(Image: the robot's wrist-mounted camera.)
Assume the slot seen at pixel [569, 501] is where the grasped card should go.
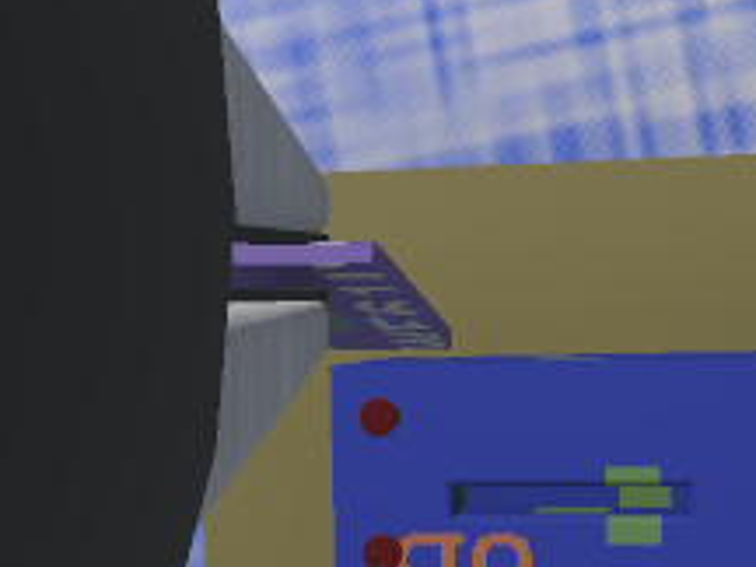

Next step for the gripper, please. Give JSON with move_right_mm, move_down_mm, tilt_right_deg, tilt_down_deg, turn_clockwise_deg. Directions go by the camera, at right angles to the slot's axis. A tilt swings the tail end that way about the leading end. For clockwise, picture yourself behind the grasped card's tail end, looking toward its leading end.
{"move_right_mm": 22.1, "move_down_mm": 17.2, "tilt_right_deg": 0, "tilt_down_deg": 15, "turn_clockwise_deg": -2}

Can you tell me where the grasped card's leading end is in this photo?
(334, 339)

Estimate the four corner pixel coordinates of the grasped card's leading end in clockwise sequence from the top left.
(221, 328), (452, 329), (450, 350), (220, 348)

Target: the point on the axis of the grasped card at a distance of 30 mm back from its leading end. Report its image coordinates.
(240, 260)

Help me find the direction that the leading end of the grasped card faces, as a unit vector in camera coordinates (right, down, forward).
[0.20, 0.26, 0.94]

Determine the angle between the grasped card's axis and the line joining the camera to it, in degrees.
20°

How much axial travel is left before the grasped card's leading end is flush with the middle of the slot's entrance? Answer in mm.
Can't tell exactly from nearly end-on: about 9 to 28 mm. A look from the side would help.

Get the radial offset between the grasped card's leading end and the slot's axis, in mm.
28.0 mm
